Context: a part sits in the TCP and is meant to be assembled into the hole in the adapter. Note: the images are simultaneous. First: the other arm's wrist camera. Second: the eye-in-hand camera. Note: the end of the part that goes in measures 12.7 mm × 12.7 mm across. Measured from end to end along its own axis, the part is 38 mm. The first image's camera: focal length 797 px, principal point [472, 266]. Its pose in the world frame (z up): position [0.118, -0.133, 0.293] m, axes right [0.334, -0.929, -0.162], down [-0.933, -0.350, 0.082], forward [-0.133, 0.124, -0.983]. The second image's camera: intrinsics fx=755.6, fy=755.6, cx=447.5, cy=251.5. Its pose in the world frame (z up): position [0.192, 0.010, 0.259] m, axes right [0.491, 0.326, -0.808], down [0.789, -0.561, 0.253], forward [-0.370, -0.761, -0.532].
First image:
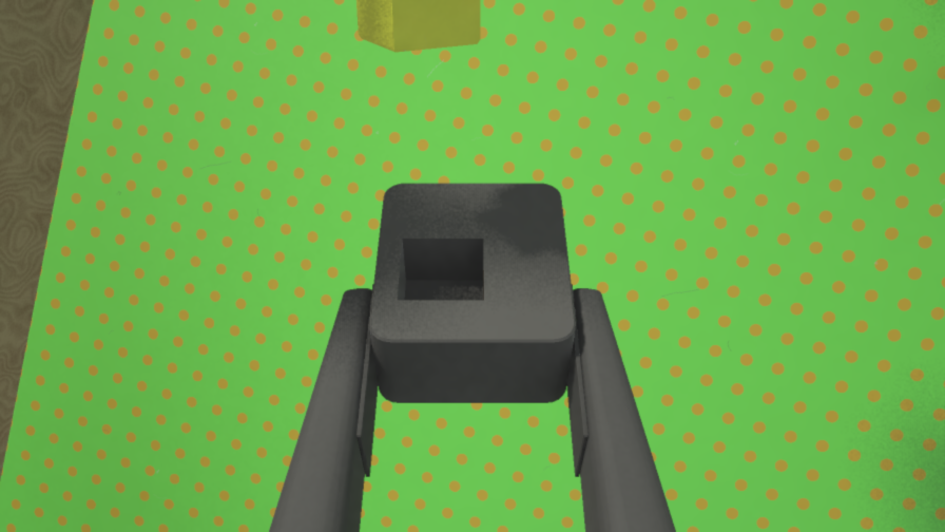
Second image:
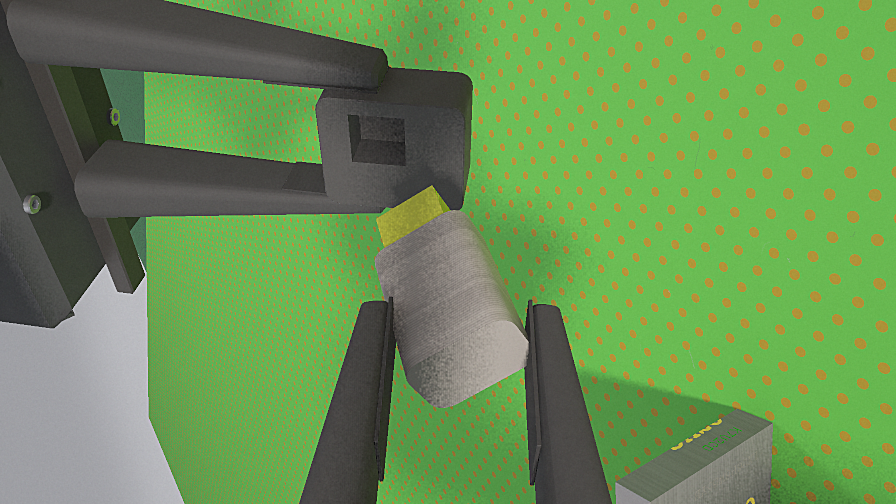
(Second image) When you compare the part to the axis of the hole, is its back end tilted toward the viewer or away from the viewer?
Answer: Toward

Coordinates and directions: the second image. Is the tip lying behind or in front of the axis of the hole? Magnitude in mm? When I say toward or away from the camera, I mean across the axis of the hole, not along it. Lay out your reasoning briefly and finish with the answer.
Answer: The second image: tip at [419, 220], hole at [377, 140]
The first image: tip at [418, 41], hole at [441, 268]
Let g be the gap along the axis, d the offset away from the second image's camera, and s the offset to the right in the second image
s ≈ 13.4 mm
In the second image it looks 11.8 mm out along the axis: 0.59 g + 0.81 d - 0.05 s = 11.8
In the first image it looks 31.7 mm out along the axis: 0.68 g - 0.24 d + 0.69 s = 31.7
Solving: g = 30.6 mm, d = -6.9 mm
=> 6.9 mm in front

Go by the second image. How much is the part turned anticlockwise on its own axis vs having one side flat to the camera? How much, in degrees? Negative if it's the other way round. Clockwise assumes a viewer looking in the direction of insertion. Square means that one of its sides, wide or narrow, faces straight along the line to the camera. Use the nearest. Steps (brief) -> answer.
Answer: Across its tip, its midline runs from [393, 236] to [445, 205]
Square to the camera, that would run from [390, 231] to [448, 210]
So it's rolled about 14° anticlockwise
=> 14

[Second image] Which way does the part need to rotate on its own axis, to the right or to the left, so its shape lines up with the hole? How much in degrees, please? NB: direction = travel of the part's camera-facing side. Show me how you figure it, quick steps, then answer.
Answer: Across its tip, its midline runs from [393, 236] to [445, 205]
Matched to the hole, that would run from [389, 225] to [449, 216]
So it's rolled about 28° to the left
=> 28° right

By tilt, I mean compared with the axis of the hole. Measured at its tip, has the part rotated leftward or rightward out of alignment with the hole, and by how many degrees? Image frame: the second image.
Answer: Leftward, 21°

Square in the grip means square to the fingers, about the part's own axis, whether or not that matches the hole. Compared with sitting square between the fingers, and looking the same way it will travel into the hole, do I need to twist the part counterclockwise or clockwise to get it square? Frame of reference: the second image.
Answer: clockwise

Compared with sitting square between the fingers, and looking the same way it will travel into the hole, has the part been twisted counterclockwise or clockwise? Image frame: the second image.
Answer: counterclockwise

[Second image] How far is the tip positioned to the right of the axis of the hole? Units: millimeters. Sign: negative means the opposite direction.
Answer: 13.4
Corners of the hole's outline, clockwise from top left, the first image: [402, 238], [483, 238], [484, 300], [396, 300]
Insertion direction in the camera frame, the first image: [0.00, 0.68, 0.73]
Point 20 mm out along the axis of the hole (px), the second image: [358, 193]
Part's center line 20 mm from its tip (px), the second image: [444, 290]
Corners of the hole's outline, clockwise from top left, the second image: [347, 114], [404, 118], [406, 166], [352, 161]
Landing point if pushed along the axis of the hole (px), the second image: [440, 135]
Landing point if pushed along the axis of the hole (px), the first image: [427, 203]

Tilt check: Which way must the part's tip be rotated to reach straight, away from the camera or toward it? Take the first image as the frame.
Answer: The tip must be rotated 22° away from the camera.

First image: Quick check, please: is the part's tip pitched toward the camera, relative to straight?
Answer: Yes

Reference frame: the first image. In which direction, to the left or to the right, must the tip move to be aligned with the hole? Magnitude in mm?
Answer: 1.8 mm right

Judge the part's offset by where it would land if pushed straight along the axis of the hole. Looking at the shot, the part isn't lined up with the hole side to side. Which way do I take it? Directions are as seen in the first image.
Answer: Right
